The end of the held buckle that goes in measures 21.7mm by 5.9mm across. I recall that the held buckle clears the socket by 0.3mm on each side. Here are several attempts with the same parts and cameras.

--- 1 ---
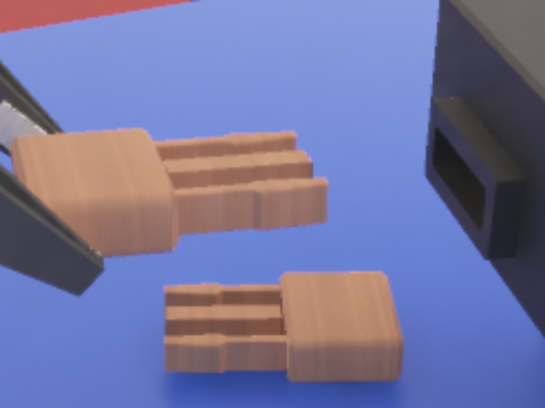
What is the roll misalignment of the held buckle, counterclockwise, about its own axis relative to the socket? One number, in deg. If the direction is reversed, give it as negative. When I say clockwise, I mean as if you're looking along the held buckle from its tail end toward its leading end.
3

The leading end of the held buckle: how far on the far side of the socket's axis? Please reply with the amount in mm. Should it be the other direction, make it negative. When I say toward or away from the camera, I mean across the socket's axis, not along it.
-0.7

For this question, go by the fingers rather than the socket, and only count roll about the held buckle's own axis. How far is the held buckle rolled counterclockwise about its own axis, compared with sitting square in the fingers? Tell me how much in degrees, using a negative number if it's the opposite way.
3

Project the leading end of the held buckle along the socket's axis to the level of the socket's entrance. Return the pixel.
(458, 163)

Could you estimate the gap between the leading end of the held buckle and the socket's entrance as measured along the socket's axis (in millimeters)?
21.8

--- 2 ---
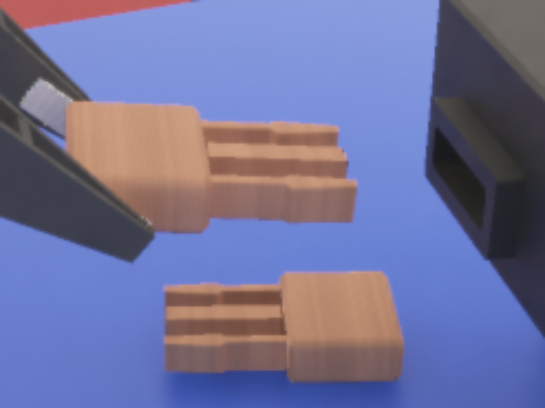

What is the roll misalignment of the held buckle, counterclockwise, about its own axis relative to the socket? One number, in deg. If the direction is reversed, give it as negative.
-2

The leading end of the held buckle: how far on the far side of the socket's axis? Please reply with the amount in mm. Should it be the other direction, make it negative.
7.6

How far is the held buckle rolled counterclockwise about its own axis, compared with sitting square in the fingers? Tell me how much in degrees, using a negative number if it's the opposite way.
0

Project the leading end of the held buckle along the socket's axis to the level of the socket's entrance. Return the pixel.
(439, 165)

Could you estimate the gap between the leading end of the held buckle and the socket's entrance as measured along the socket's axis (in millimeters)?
14.5

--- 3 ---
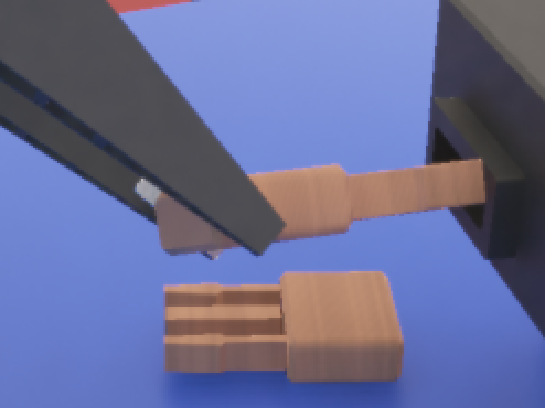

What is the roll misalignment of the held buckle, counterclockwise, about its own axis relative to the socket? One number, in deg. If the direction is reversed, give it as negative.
29

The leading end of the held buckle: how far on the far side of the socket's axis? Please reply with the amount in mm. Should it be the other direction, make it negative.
-1.5

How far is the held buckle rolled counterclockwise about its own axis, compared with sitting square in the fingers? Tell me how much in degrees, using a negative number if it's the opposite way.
0

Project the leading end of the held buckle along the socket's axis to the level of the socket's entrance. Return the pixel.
(461, 185)

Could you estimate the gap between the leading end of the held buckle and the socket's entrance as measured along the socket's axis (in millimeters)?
1.7

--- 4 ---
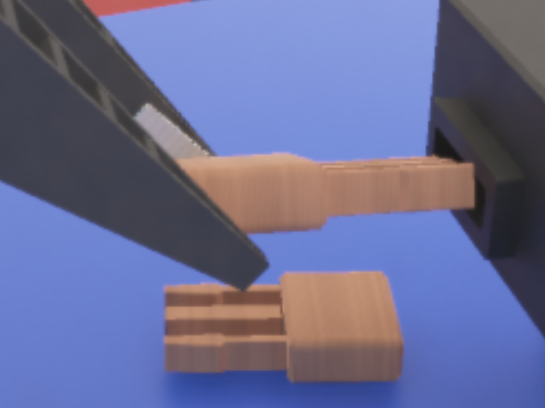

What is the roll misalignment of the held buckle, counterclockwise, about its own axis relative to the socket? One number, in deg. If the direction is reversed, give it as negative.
21

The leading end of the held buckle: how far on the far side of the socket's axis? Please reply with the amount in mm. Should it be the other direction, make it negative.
-2.0

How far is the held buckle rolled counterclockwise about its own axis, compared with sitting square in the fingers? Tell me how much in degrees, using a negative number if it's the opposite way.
21

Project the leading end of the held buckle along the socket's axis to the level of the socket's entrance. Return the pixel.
(462, 180)

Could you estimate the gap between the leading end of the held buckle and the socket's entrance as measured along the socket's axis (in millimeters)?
1.4

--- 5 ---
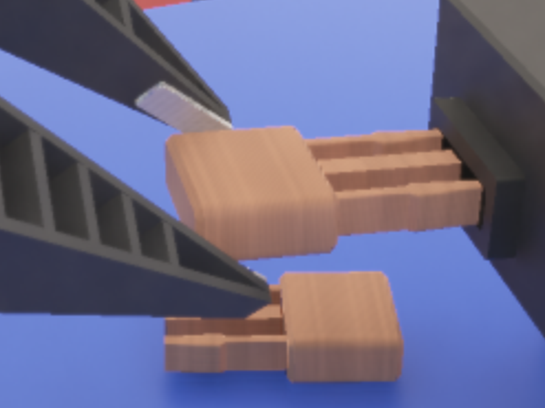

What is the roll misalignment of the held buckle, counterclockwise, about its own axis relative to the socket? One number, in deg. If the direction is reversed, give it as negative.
0

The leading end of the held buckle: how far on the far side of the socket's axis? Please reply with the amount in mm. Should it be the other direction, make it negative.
-0.2

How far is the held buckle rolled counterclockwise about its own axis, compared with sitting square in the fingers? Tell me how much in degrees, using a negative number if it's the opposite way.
28

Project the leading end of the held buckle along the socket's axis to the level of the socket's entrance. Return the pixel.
(458, 175)

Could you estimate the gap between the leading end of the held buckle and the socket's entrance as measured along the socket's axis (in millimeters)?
0.2

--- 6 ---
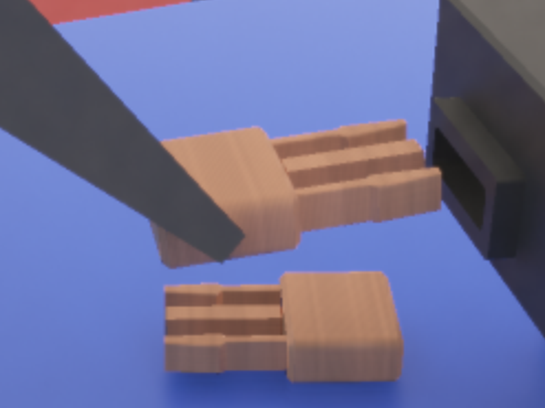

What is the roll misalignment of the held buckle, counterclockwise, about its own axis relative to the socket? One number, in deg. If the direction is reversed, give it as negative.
1

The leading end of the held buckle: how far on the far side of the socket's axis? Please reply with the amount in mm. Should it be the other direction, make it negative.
4.3

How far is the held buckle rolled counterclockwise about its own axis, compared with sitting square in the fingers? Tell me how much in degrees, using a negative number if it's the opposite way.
-15

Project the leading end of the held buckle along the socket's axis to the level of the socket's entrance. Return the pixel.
(447, 161)

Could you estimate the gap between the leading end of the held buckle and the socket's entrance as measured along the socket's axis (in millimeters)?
3.8
